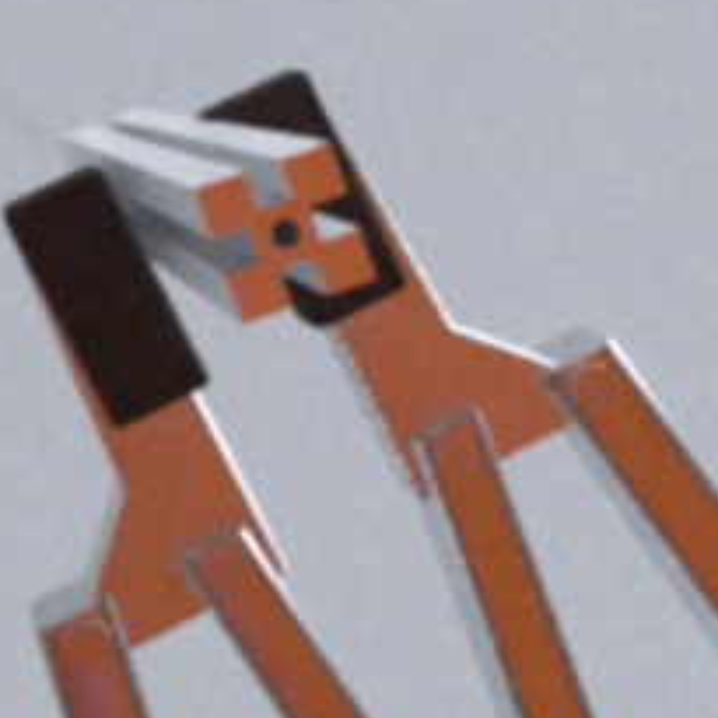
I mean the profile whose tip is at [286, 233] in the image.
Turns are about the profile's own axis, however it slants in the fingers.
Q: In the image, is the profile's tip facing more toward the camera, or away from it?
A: toward
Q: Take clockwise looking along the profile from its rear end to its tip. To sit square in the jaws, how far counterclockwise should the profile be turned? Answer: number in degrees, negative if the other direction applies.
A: -7
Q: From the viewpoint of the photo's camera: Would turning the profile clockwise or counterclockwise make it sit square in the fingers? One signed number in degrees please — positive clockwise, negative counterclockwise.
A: -7
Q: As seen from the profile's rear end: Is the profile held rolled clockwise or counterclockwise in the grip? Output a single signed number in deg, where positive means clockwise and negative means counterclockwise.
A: -7
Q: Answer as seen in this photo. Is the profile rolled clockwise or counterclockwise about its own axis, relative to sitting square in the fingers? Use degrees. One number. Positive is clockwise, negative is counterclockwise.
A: +7
